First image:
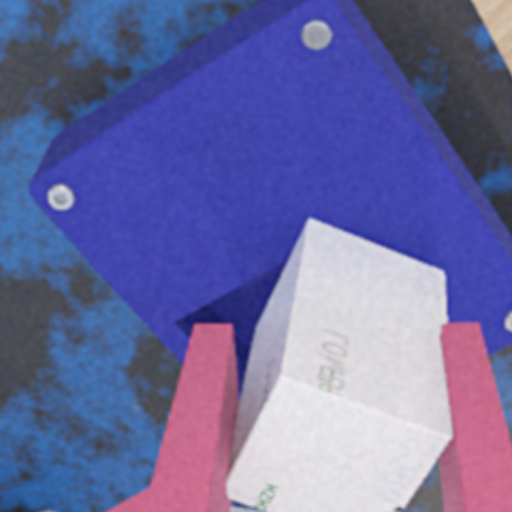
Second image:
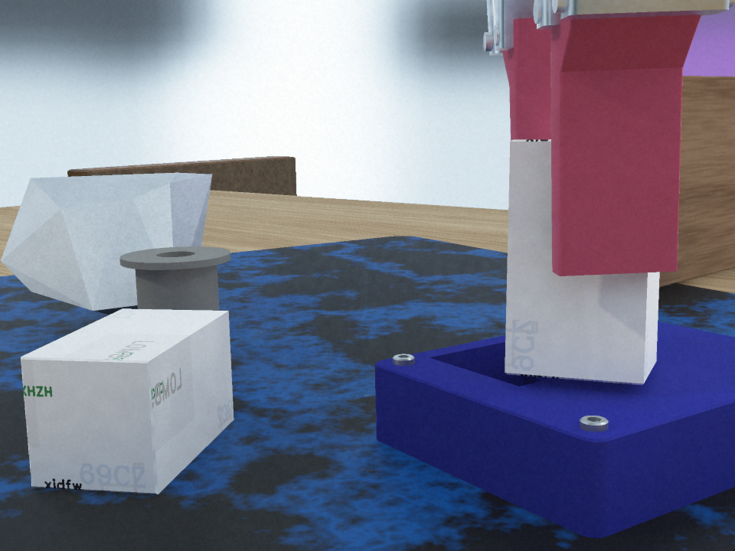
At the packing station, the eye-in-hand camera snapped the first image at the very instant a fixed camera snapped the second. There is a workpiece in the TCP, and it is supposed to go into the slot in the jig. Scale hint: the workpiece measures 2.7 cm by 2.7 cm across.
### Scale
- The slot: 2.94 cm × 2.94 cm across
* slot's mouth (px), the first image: (279, 339)
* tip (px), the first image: (348, 300)
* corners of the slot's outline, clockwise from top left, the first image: (174, 322), (298, 252), (382, 355), (261, 416)
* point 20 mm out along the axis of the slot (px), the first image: (276, 407)
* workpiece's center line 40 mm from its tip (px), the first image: (334, 440)
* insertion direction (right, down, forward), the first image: [-0.02, -0.45, 0.89]
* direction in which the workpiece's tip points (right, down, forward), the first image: [0.06, -0.41, 0.91]
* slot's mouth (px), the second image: (521, 359)
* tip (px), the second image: (583, 368)
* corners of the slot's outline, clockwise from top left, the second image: (429, 357), (524, 338), (618, 362), (519, 386)
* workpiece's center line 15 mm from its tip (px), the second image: (585, 297)
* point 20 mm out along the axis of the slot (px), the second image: (522, 271)
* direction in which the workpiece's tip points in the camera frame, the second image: [-0.01, 1.00, 0.09]
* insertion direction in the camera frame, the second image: [0.02, 0.99, 0.17]
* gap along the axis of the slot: 1.4 mm
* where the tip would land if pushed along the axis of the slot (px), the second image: (583, 375)
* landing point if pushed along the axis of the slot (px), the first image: (347, 295)

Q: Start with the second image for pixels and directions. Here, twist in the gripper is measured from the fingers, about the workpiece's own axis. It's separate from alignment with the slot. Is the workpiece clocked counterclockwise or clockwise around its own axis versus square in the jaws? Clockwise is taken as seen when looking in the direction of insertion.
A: clockwise

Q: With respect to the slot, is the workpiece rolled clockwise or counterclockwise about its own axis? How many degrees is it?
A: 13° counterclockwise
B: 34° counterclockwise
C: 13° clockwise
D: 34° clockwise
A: B

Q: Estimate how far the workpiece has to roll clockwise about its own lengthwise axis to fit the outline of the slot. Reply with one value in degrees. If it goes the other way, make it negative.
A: 34

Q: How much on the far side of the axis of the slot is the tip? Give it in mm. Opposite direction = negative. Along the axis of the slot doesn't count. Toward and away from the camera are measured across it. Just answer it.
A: -10.9

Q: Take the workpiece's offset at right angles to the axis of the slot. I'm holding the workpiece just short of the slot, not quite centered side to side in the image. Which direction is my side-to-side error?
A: Rightward.

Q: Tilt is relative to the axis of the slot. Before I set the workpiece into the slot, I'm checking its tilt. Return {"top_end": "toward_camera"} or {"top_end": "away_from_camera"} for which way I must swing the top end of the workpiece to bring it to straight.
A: {"top_end": "toward_camera"}
